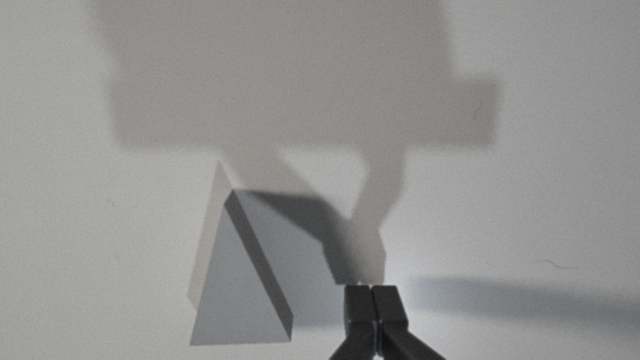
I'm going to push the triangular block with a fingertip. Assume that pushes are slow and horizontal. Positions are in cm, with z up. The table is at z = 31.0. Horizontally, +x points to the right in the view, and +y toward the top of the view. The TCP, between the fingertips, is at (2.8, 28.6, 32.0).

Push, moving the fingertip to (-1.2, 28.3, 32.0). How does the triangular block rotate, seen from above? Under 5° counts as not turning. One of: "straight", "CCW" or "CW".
CW

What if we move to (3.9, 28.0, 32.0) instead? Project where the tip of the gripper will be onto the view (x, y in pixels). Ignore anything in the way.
(401, 317)

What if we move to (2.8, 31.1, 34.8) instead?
(387, 285)
